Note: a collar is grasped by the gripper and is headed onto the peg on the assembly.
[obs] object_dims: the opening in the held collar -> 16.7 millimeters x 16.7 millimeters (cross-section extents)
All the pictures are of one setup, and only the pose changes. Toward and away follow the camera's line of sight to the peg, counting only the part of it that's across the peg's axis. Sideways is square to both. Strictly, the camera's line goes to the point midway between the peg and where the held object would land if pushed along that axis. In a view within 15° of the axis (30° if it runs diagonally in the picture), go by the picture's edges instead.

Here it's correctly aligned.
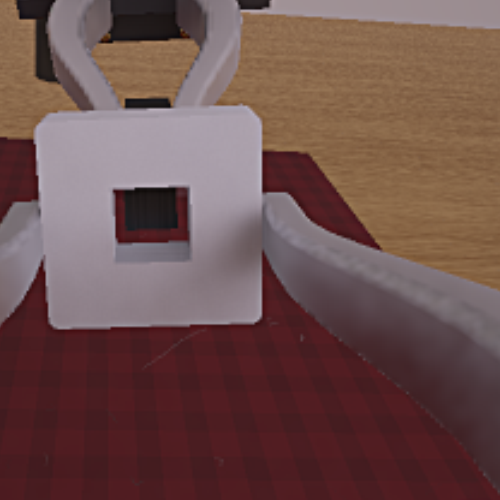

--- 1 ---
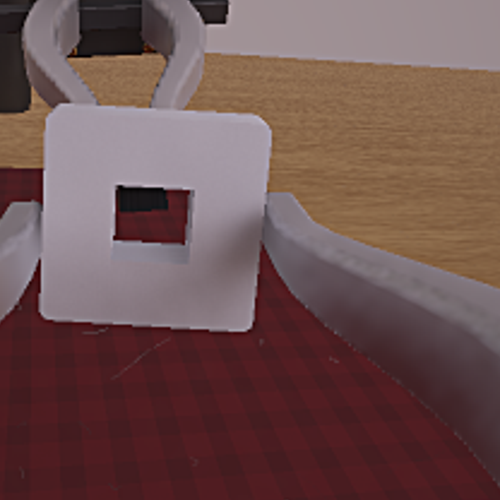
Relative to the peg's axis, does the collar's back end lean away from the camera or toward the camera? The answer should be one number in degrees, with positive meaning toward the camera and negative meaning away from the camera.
-1
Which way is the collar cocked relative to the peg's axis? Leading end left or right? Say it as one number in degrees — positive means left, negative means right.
-8
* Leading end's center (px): [151, 208]
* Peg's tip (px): [143, 187]

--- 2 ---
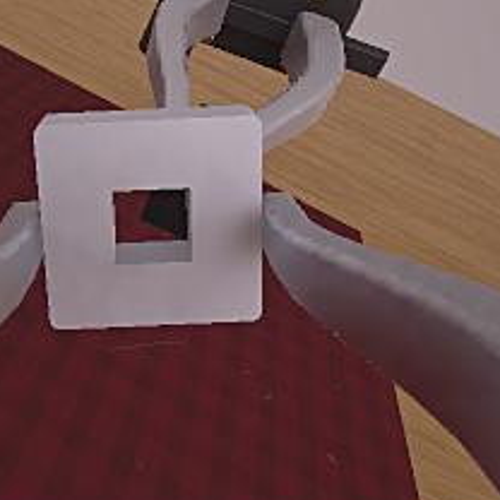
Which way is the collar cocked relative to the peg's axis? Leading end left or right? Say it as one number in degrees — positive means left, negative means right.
+14
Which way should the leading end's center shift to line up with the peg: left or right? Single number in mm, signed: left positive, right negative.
-4
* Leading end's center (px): [150, 208]
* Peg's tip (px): [171, 207]

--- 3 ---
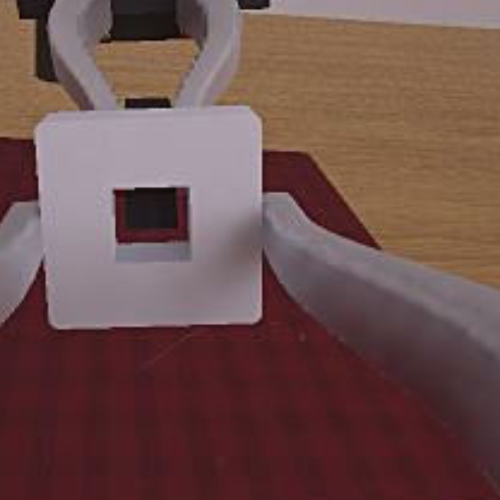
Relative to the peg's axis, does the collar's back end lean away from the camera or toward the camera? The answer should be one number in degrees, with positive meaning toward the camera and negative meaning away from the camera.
0
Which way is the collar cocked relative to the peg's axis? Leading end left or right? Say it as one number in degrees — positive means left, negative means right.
0
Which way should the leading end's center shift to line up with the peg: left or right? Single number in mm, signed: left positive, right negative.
0
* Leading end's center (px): [150, 208]
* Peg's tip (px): [150, 204]

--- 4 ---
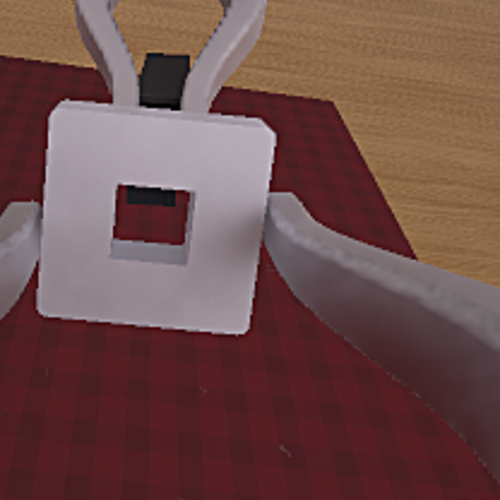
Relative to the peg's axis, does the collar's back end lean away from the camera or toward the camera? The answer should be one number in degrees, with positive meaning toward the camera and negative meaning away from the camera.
+9
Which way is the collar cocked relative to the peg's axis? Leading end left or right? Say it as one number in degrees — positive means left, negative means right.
+3
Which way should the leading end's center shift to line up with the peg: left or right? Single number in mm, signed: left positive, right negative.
+1
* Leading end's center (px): [151, 208]
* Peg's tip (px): [151, 183]
